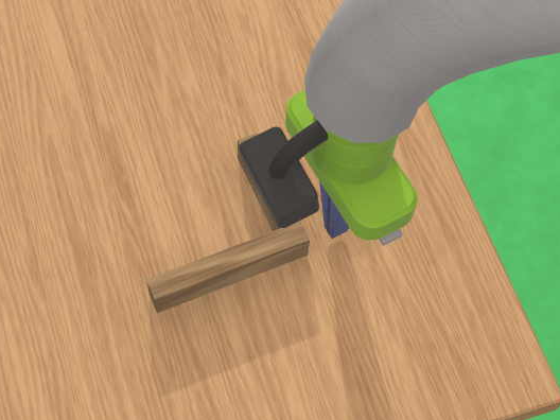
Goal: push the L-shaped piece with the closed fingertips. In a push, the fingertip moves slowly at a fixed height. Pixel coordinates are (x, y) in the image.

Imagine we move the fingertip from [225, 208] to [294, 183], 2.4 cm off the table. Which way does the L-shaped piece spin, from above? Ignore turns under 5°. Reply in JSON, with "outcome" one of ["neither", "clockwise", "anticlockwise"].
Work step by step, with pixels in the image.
In the image, it goes mostly right.
The center of mass is at [244, 234]. Projected to the push's height, it's at [245, 229].
The push's line passes above the center of mass.
Pushing right, above the center of mass, turns it clockwise.
Answer: {"outcome": "clockwise"}
